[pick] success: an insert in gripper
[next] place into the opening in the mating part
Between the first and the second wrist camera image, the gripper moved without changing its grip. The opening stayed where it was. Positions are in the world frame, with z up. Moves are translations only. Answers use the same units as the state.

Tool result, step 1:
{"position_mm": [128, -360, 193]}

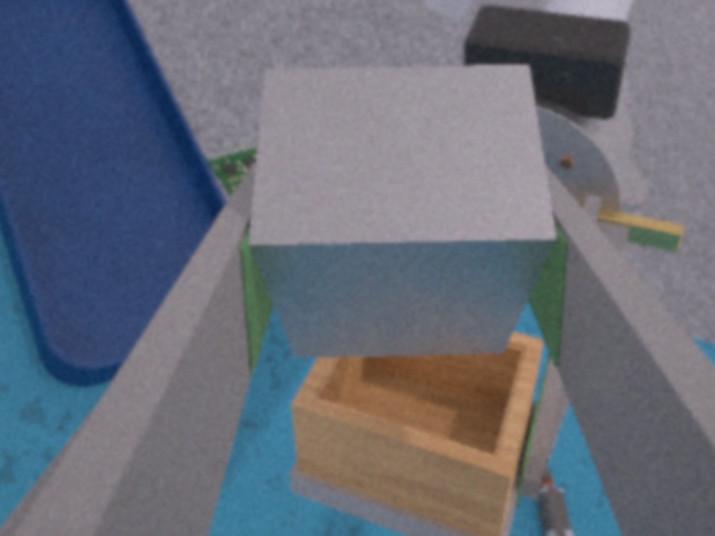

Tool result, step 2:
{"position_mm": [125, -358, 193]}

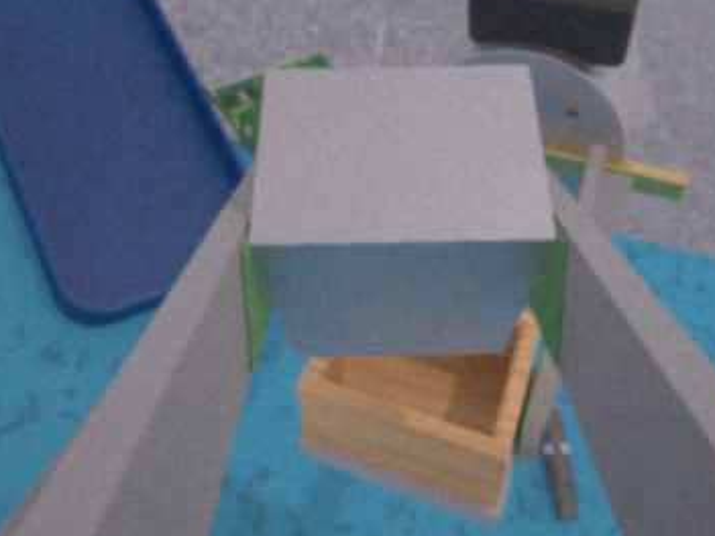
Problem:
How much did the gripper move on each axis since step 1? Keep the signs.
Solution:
[-3, 2, 0]
